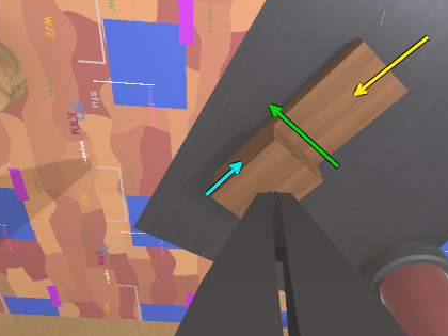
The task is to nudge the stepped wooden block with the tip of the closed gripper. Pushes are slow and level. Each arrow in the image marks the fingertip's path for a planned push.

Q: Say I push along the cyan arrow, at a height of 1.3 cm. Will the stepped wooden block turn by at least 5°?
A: Yes.
